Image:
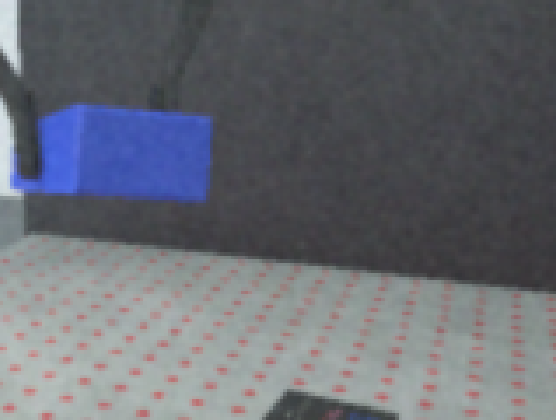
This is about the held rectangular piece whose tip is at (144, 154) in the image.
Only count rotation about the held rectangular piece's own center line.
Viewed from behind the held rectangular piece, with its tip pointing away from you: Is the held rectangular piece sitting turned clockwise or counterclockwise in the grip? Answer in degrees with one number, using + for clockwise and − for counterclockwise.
-8
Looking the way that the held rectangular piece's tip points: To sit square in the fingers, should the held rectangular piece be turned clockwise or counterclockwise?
clockwise
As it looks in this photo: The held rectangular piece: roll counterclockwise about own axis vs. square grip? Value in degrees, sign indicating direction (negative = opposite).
-8
